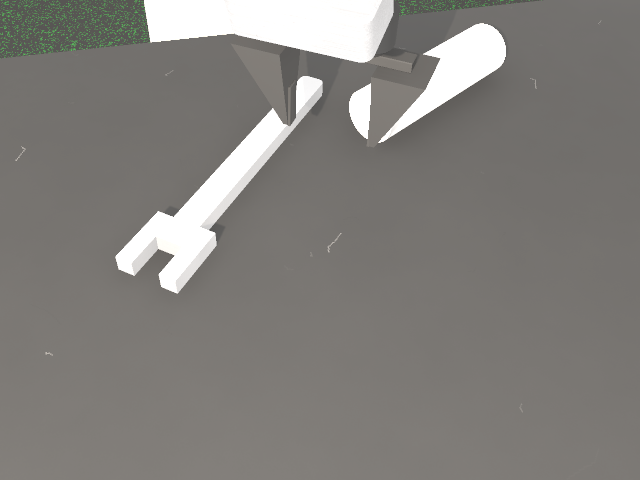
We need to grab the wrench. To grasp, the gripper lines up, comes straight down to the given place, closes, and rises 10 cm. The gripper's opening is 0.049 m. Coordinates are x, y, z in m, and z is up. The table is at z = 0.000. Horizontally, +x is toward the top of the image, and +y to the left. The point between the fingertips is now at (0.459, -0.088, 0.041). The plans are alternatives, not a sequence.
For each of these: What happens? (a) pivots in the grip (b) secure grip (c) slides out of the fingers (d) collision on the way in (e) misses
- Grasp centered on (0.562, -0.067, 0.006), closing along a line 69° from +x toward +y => a
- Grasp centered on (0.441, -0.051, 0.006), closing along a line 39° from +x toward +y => d
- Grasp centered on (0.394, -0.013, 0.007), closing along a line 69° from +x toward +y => d
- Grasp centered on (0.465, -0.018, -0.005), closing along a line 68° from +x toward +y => d
